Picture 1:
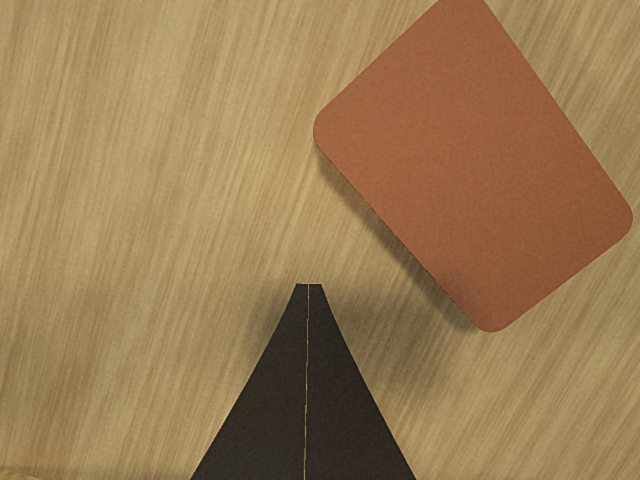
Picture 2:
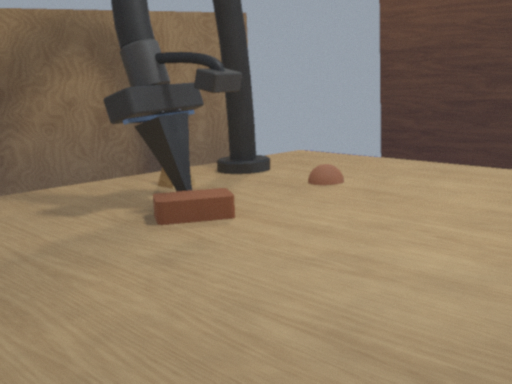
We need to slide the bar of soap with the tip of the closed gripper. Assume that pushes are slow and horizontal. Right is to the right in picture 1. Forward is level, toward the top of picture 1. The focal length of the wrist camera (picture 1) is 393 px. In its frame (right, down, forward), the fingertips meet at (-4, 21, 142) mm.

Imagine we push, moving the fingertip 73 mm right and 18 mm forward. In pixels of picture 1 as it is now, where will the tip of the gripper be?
(515, 247)

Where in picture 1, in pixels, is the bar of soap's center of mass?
(461, 174)

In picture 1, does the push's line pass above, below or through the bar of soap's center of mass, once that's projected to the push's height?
Below it

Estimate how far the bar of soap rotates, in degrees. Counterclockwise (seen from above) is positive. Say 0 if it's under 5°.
34

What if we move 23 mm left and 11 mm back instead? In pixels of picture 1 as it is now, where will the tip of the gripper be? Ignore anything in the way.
(246, 325)

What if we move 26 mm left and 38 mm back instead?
(242, 391)

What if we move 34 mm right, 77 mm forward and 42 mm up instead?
(462, 31)

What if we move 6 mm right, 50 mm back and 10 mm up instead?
(326, 435)
